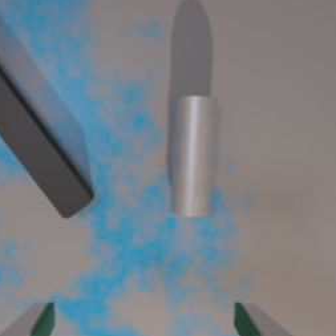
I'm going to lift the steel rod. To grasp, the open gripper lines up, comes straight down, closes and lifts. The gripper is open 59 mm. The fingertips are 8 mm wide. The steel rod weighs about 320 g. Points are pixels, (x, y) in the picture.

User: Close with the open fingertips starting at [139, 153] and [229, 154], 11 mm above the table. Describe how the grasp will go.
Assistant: It's held firmly, and lifts cleanly.
